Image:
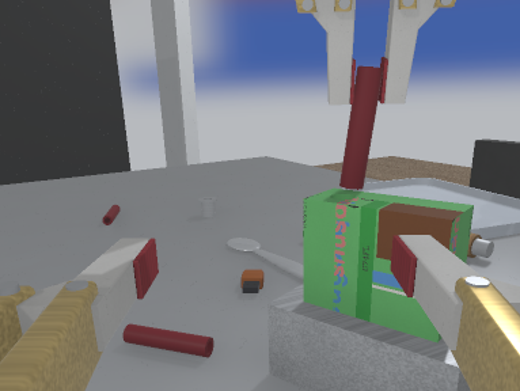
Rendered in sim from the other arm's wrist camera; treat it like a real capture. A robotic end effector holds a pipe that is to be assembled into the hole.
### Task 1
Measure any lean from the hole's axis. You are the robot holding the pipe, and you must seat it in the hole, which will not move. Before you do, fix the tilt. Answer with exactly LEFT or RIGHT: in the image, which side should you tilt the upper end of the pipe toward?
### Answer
LEFT
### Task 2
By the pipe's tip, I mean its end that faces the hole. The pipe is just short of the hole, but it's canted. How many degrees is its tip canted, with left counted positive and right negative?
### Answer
+6.6°
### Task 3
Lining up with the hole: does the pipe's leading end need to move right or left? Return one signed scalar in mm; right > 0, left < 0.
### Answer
-4
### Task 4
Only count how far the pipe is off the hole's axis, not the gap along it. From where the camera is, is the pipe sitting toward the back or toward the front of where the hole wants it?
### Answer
back
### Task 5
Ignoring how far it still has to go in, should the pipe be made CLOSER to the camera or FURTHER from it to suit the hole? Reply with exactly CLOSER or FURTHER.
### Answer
CLOSER
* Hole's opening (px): (342, 196)
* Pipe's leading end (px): (351, 186)
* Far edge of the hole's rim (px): (342, 193)
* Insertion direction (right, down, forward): [0.03, 0.94, 0.34]
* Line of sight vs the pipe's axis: 79.2°
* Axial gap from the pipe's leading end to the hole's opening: 2 mm
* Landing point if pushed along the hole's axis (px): (351, 190)
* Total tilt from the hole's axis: 6.7°
